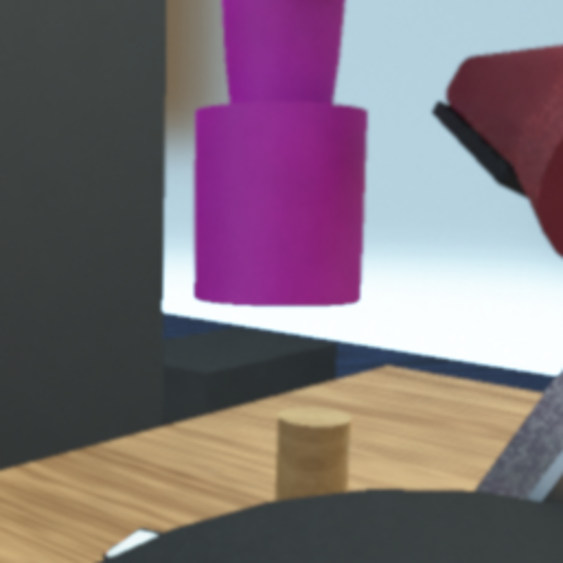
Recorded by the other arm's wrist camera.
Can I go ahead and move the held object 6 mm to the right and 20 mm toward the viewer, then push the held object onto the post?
No. That move goes the wrong way. Swing the held object's upper end 3.1° toward the viewer, pivoting on its lower end. Shift the held object 6 mm to the right and 20 mm away from the viewer. Then slide it straight on.
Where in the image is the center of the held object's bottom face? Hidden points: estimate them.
(276,300)
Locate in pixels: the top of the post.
(314,416)
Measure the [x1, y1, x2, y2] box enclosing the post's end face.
[277, 407, 351, 426]
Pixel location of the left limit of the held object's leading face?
(193,299)
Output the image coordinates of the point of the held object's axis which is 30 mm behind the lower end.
(282,40)
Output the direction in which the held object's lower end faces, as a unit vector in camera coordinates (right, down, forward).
[-0.01, 0.99, 0.15]
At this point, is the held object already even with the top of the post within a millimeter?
no
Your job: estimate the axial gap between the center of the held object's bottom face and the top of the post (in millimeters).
20 mm
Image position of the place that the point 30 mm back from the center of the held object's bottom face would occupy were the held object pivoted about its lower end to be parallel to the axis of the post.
(285,38)
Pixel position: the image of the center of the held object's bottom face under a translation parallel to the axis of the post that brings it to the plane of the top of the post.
(271,456)
